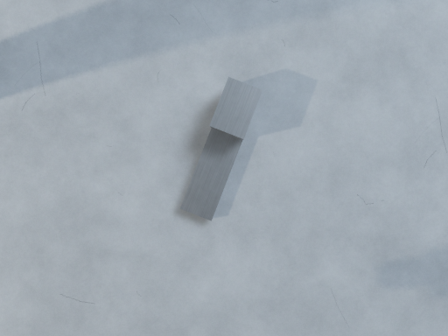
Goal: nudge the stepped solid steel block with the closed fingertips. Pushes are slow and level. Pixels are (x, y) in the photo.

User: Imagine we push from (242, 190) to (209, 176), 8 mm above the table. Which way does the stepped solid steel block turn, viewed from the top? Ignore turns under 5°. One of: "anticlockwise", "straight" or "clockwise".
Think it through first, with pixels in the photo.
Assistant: In the photo, it goes mostly left.
The center of mass is at (227, 132).
The push's line passes below the center of mass.
Pushing left, below the center of mass, turns it clockwise.
Answer: clockwise
